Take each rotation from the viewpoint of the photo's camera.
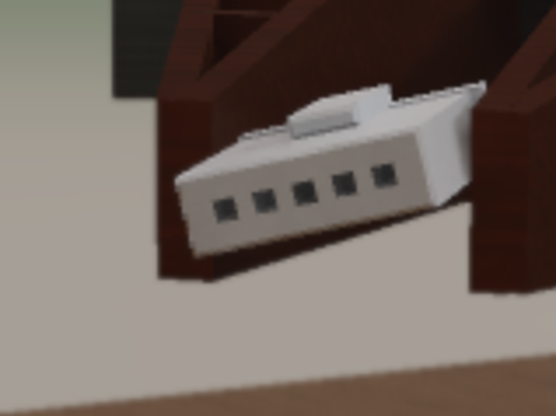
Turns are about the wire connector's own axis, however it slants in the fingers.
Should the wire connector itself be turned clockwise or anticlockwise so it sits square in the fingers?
clockwise
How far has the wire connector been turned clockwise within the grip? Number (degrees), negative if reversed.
-14
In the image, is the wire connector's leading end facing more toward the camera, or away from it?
toward
